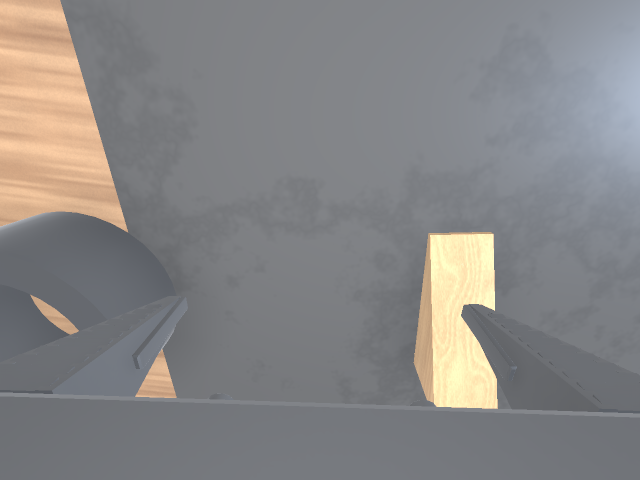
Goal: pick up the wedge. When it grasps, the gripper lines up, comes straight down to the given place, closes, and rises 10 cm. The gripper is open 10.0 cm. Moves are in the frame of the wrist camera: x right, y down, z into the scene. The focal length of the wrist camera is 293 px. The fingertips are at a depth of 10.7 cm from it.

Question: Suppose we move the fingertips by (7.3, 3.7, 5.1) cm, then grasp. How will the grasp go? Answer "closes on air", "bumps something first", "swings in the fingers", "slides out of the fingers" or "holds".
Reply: holds

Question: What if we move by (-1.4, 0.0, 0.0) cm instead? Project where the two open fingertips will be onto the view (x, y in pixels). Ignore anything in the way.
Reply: (148, 302) and (422, 309)

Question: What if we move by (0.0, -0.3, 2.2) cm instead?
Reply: (209, 286) and (437, 292)

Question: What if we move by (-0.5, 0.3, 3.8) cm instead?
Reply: (211, 291) and (414, 296)

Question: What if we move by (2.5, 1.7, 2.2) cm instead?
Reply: (266, 329) and (494, 335)

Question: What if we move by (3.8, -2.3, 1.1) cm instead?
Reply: (293, 239) and (542, 245)

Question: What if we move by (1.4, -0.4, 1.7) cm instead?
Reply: (239, 283) and (476, 289)

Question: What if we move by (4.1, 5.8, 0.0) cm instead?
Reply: (298, 460) and (574, 470)
